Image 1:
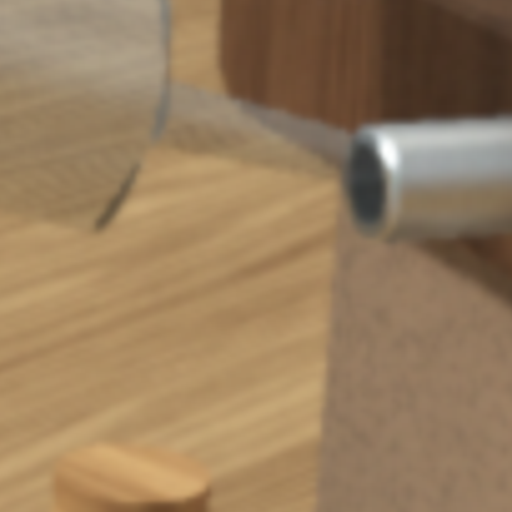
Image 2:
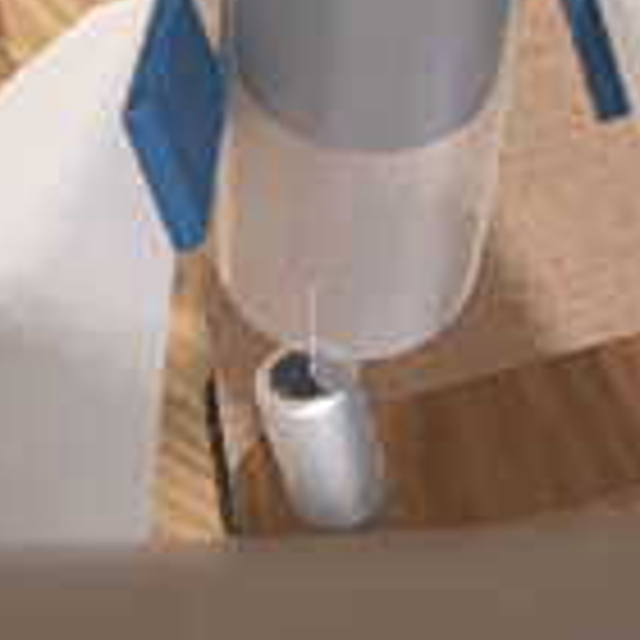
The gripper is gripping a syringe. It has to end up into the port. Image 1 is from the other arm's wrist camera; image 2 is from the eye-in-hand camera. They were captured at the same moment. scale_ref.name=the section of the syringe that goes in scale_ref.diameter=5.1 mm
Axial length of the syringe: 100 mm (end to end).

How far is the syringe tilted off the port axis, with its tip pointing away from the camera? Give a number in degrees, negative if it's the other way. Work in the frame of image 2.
15
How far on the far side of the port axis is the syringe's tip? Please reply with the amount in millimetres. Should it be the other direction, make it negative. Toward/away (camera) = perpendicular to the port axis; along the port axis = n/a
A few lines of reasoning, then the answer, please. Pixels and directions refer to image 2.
Image 2: tip at [335, 371], port at [303, 374]
Image 1: tip at [341, 157], port at [366, 185]
Let g be the gap along the axis, d the offset away from image 2's camera, and s the offset to the right in image 2
s ≈ 2.7 mm
In image 2 it looks -0.6 mm out along the axis: 0.71 g + 0.71 d - 0.01 s = -0.6
In image 1 it looks -2.3 mm across the axis (down is positive): 0.97 d - 0.26 s = -2.3
Solving: g = 0.8 mm, d = -1.6 mm
=> -1.6
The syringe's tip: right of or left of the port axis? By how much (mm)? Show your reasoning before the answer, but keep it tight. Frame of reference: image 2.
Tip at [335, 371], port at [303, 374]
Gap along the axis ≈ 0.8 mm
Pushed straight in, it lands at [337, 378]
Its miss has a component of 31.4 px right
Scale that way ≈ 11.57 px/mm
Offset = 31.4 / 11.57 = 2.7 mm
=> Right, 2.7 mm
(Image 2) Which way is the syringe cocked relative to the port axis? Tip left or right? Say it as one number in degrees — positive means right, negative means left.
-11
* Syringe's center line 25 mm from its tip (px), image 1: [35, 81]
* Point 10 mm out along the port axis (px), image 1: [249, 193]
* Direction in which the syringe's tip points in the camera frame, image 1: [0.94, 0.24, 0.23]
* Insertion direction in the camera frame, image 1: [0.92, -0.04, 0.39]
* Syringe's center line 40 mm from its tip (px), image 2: [365, 62]
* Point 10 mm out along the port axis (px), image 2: [277, 292]
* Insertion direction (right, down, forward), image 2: [0.20, 0.83, 0.52]
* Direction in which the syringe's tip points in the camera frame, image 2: [-0.06, 0.72, 0.69]
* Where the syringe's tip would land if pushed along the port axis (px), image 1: [351, 156]
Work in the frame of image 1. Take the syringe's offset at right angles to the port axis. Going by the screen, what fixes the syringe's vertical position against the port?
Bring it lower
